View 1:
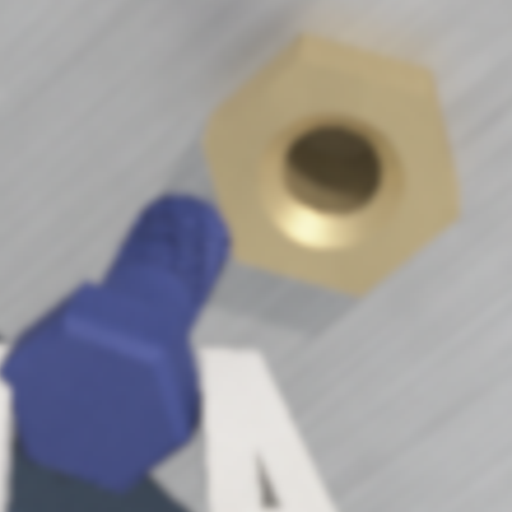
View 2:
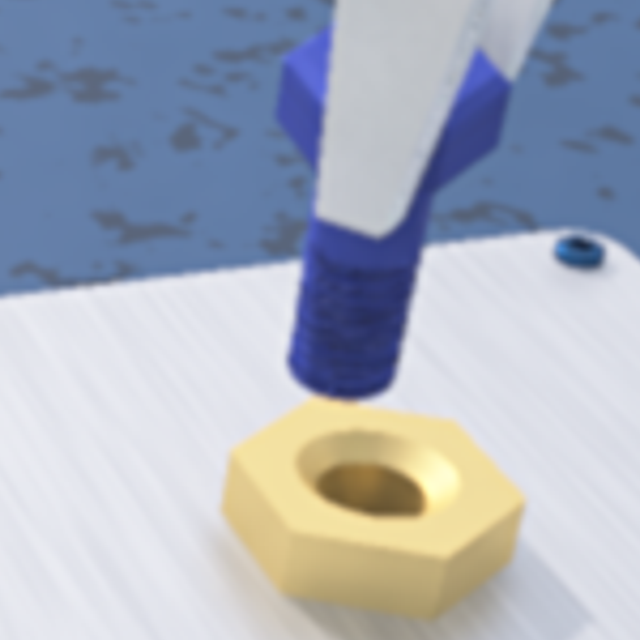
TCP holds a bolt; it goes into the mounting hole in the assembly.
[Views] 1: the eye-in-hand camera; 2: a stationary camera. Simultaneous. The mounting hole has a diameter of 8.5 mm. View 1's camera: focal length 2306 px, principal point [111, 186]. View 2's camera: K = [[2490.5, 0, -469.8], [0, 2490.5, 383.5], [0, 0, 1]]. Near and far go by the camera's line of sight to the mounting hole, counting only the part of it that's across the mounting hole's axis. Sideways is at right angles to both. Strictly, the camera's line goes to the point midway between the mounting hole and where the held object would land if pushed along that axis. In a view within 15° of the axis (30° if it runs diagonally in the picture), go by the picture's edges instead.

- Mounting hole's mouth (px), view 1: [330, 180]
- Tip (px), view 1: [183, 235]
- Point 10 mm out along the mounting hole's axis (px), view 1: [324, 232]
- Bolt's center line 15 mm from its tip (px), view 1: [134, 329]
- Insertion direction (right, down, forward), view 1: [0.14, -0.42, 0.90]
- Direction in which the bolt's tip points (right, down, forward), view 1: [0.27, -0.43, 0.86]
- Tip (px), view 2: [340, 369]
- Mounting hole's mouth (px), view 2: [376, 473]
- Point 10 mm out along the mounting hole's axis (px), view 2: [397, 365]
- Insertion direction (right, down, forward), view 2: [0.02, 0.84, 0.54]
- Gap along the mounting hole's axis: 14.9 mm
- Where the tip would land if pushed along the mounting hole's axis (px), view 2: [309, 535]
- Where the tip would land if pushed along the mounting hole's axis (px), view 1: [202, 158]
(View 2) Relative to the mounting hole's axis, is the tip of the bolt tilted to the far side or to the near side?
Far side
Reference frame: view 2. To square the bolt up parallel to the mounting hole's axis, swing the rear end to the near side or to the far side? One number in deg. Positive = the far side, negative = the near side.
+8
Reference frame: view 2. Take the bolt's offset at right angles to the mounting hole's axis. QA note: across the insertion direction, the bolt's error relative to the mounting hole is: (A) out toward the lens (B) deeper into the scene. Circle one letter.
A
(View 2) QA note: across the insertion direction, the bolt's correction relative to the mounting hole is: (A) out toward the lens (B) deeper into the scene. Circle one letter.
B
